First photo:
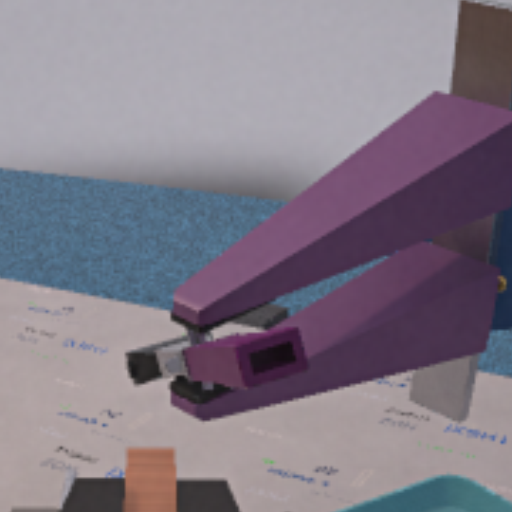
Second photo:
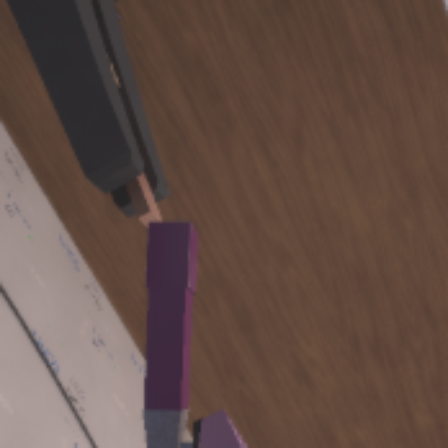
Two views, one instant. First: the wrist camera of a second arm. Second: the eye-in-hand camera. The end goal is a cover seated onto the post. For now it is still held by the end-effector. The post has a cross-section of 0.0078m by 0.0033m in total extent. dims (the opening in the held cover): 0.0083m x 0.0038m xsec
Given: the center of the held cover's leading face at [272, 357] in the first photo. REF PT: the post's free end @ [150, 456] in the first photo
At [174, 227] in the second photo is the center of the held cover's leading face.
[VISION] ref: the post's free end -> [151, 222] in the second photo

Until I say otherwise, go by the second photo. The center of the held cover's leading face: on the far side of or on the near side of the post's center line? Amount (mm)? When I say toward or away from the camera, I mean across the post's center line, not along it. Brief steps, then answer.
The second photo: leading end at [174, 227], post at [151, 222]
The first photo: leading end at [272, 357], post at [150, 456]
Let g be the gap along the axis, d the offset away from the second photo's camera, and s the offset to the right in the second photo
s ≈ 4.0 mm
In the second photo it looks 2.4 mm out along the axis: 0.84 g + 0.55 d - 0.01 s = 2.4
In the first photo it looks 20.9 mm across the axis (right is positive): -0.97 d - 0.23 s = 20.9
Solving: g = 17.6 mm, d = -22.5 mm
So: Near side, 22.5 mm
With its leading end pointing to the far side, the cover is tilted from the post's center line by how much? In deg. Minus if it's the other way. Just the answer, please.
-21
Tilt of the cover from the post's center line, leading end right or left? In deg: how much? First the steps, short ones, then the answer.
Leading end at [174, 227]
30 mm back along its center line: [167, 386]
If it were straight, that would be at [228, 365]
The difference has a component of 65.5 px left
At about 5.55 px/mm, that's 65.5 / 5.55 = 11.8 mm
Its back end leans asin(11.8 / 30) = 23° that way, so its leading end points right
So: Right, 23°
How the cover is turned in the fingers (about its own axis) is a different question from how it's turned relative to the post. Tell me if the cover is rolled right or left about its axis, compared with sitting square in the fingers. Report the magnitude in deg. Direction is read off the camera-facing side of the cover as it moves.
Right, 9°
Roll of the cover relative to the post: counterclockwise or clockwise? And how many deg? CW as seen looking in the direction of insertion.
Clockwise, 13°
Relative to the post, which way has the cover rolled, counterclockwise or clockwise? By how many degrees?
Clockwise, 13°
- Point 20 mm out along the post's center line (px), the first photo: [151, 394]
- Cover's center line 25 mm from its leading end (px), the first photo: [228, 357]
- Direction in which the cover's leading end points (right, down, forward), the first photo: [0.26, -0.04, -0.96]
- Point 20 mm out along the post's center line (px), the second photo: [179, 295]
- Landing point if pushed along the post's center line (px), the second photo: [147, 159]
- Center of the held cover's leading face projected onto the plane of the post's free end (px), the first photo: [283, 409]
